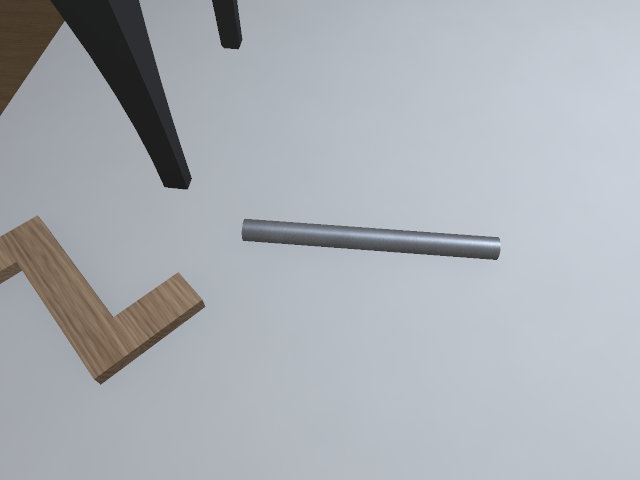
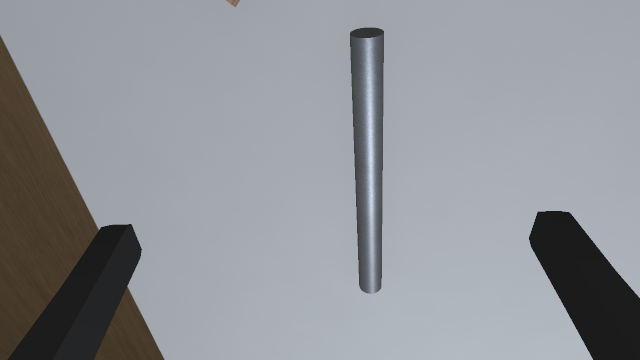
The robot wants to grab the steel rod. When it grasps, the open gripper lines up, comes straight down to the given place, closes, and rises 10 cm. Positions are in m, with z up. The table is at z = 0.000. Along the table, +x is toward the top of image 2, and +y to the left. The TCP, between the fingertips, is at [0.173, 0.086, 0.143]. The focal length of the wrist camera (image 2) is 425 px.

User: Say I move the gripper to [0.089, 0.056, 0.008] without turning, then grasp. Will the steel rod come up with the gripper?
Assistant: Yes.

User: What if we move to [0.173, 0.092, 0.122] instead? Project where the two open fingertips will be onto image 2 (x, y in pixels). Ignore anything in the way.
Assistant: [143, 185] and [483, 174]

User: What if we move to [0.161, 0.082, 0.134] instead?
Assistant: [175, 244] and [521, 234]
